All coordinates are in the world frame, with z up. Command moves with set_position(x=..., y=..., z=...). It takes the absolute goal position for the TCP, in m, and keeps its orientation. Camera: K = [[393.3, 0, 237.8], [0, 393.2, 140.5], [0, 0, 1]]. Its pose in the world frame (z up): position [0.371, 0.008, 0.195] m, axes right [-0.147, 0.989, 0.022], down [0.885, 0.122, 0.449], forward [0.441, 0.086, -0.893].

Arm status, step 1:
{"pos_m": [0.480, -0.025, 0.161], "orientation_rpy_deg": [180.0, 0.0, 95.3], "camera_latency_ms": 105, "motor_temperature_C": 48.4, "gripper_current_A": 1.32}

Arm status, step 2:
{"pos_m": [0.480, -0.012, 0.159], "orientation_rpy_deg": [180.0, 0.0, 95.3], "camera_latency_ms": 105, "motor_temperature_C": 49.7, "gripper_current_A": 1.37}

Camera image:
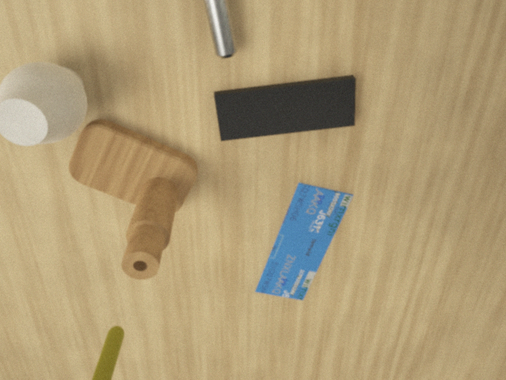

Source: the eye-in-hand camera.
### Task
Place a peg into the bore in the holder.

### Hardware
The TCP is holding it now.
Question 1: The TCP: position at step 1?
[0.480, -0.025, 0.161]
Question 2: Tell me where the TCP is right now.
[0.480, -0.012, 0.159]
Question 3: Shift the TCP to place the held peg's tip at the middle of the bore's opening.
set_position(x=0.485, y=-0.011, z=0.127)
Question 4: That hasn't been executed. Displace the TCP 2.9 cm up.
set_position(x=0.480, y=-0.012, z=0.188)
